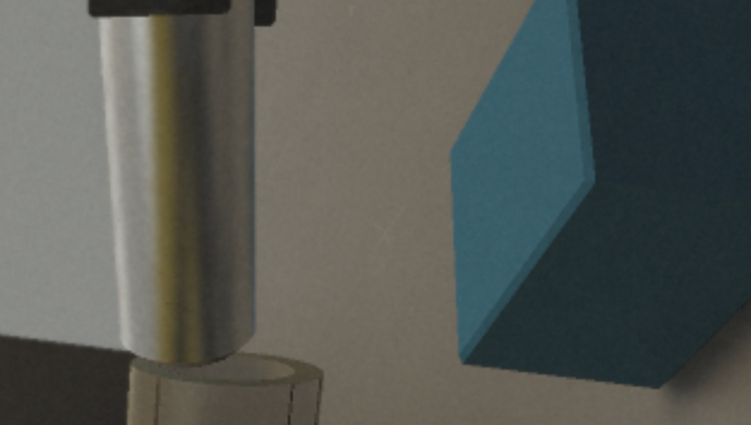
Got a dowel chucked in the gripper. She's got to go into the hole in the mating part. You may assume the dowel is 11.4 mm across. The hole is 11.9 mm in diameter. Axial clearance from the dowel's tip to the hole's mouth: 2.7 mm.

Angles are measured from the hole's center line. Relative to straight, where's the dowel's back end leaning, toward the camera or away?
It's leaning toward the camera.

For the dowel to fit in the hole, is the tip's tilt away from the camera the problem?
Yes
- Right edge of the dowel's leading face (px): (241, 340)
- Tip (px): (187, 342)
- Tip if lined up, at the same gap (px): (228, 336)
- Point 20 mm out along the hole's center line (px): (245, 135)
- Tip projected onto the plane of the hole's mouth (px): (185, 373)
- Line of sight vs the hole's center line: 80 deg
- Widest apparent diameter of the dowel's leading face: 107 px
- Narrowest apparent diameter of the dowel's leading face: 50 px
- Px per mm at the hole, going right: 11.5
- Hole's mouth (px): (225, 367)
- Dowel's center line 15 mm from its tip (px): (181, 178)

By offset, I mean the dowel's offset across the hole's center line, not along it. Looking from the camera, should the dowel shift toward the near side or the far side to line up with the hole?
Far side

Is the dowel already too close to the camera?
Yes

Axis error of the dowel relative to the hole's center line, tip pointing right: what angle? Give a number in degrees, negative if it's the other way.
5

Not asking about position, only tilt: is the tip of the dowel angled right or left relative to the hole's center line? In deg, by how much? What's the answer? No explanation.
5 deg right
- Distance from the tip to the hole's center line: 5 mm
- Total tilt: 20 deg
